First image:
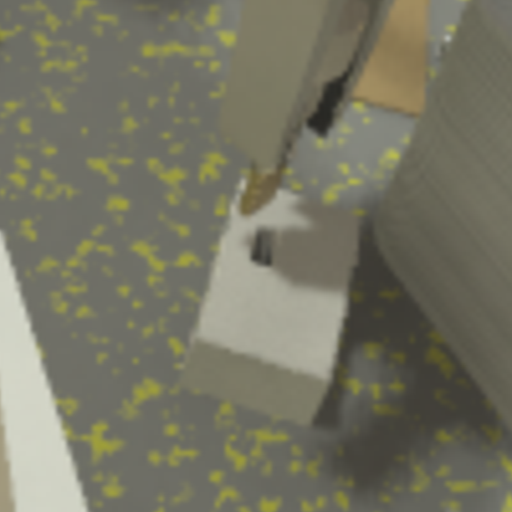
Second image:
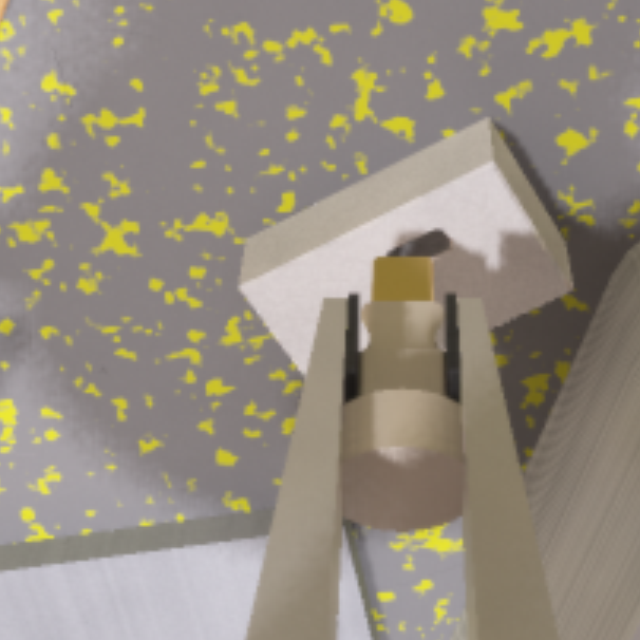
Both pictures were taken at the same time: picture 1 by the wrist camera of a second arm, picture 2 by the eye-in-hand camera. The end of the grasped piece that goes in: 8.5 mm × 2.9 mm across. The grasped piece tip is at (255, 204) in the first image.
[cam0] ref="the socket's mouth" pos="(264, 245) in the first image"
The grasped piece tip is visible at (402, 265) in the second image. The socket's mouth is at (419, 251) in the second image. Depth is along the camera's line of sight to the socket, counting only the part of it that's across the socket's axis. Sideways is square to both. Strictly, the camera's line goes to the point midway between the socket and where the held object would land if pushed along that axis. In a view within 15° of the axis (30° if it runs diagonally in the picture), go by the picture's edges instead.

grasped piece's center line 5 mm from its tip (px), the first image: (262, 185)
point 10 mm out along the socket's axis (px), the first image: (279, 209)
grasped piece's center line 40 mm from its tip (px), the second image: (402, 451)
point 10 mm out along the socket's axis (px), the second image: (419, 289)
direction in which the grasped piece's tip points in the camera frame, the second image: [0.00, -0.47, 0.88]
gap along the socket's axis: 10 mm
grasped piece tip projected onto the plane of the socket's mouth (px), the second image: (402, 230)
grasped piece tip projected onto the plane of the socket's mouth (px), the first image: (242, 239)
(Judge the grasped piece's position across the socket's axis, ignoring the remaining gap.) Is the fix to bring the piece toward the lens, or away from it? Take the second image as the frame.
Away from the lens, 4 mm.
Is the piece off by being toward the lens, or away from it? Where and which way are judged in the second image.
Toward the lens, 4 mm.
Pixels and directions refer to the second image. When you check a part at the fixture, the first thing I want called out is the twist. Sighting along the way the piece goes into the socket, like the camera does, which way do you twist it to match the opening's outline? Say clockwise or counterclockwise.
counterclockwise
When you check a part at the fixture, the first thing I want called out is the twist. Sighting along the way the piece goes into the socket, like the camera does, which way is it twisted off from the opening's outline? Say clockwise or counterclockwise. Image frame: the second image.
clockwise
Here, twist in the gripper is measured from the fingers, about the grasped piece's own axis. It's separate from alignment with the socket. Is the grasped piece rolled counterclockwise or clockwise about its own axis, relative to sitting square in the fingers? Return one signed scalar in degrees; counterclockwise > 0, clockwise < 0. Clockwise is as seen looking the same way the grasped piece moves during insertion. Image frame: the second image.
0
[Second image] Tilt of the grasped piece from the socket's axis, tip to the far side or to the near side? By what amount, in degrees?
0°
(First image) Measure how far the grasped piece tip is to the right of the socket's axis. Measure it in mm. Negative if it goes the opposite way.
-4
